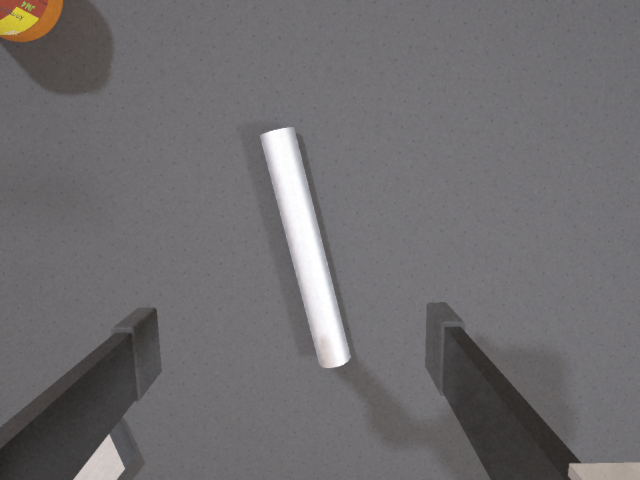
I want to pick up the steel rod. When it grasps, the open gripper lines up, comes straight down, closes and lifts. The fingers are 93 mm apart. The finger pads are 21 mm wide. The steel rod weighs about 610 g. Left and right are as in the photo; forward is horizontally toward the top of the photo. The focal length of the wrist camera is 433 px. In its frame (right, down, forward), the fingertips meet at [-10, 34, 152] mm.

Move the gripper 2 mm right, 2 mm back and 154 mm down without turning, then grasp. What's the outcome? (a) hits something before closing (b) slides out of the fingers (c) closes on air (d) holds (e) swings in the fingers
b

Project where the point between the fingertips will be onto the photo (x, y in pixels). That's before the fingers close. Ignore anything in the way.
[308, 254]

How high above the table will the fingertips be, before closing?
21 mm

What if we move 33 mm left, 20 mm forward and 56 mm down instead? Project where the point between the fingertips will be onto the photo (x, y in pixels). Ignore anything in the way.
[229, 250]

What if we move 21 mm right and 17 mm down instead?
[349, 320]

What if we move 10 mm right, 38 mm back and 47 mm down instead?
[320, 374]

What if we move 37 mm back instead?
[293, 434]

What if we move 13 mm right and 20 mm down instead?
[329, 319]

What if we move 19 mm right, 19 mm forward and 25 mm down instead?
[342, 268]

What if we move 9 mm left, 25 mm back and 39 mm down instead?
[278, 355]

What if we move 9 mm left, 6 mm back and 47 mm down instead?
[278, 311]
